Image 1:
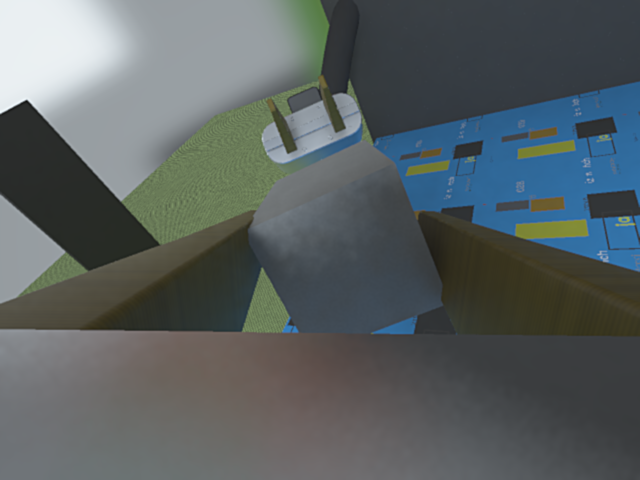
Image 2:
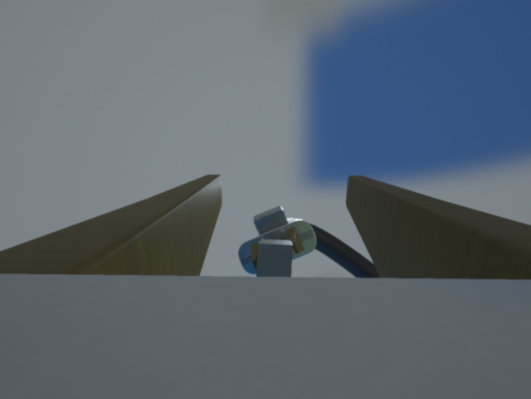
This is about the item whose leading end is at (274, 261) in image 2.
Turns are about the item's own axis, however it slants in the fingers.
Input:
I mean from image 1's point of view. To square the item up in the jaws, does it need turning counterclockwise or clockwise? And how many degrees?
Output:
Clockwise, 25.0°

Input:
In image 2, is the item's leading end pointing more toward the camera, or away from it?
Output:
Toward

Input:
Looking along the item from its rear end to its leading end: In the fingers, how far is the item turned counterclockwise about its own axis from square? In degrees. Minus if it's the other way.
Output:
25.0

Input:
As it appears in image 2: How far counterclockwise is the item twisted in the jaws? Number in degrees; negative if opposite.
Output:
-25.0
